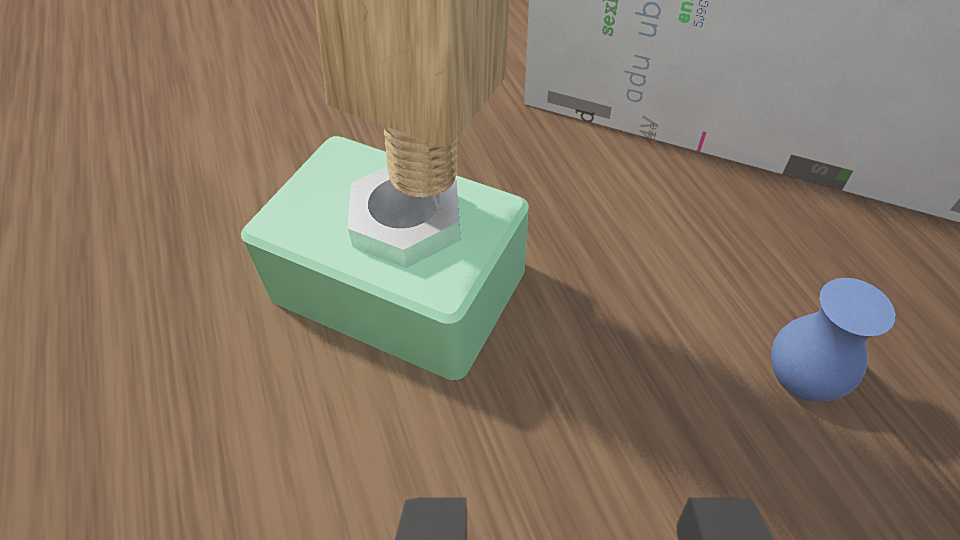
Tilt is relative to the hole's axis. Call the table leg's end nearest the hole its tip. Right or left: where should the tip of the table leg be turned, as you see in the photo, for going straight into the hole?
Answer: right
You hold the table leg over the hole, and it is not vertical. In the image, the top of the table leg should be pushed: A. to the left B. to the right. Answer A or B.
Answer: A
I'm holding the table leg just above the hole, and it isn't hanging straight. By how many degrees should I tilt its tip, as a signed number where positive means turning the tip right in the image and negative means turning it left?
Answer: 3°
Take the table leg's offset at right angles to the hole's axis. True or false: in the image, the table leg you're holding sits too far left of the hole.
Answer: False
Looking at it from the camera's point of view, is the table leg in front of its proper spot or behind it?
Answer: behind
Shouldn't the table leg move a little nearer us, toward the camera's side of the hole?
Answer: Yes
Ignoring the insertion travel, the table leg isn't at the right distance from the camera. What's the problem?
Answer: It's too far from the camera.
